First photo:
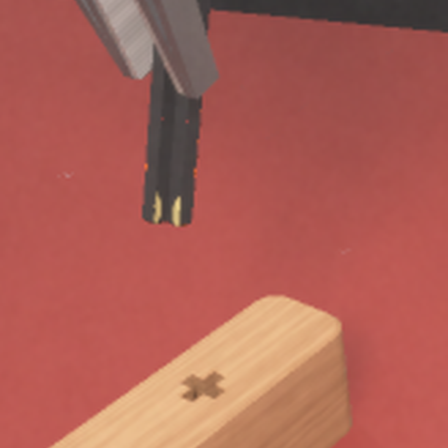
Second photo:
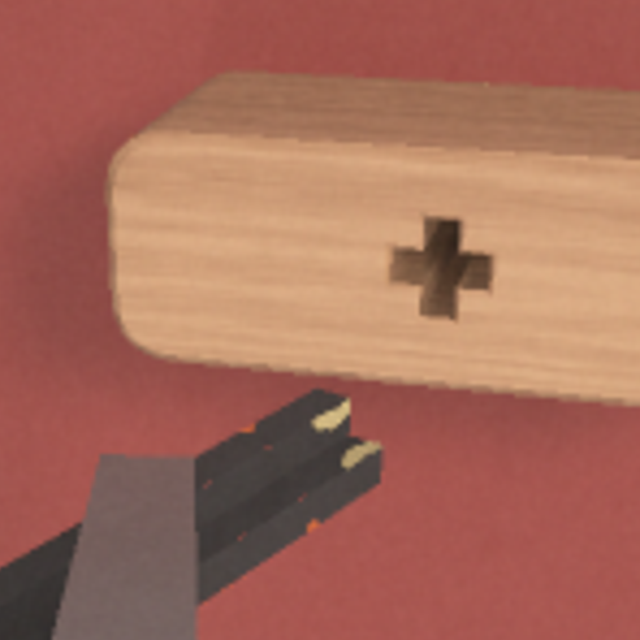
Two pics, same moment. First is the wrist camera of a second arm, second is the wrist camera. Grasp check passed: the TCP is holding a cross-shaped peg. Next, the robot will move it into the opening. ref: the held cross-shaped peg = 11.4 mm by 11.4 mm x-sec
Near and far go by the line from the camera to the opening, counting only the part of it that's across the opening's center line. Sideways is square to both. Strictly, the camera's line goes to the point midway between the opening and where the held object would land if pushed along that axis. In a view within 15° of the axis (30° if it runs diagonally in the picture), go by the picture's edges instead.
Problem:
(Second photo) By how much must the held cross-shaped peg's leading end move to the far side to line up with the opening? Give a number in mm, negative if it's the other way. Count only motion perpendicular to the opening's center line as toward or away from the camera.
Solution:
-3
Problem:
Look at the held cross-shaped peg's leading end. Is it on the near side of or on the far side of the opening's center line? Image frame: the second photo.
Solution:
Far side
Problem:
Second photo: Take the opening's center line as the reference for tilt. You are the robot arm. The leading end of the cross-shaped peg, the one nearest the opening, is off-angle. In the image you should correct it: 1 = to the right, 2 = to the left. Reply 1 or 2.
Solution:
2
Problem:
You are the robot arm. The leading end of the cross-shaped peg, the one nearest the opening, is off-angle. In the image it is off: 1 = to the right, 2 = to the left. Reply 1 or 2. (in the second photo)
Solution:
1
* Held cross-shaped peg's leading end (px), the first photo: (167, 220)
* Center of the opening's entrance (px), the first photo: (202, 385)
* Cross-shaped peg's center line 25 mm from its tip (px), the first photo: (175, 107)
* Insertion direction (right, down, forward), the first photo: [0.06, 0.78, 0.62]
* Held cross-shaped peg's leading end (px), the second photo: (334, 446)
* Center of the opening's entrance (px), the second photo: (439, 270)
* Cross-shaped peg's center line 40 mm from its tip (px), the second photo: (62, 615)
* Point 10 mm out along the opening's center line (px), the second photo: (422, 299)
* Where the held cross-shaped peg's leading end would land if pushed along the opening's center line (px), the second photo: (422, 294)
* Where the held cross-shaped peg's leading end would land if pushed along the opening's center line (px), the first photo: (199, 377)
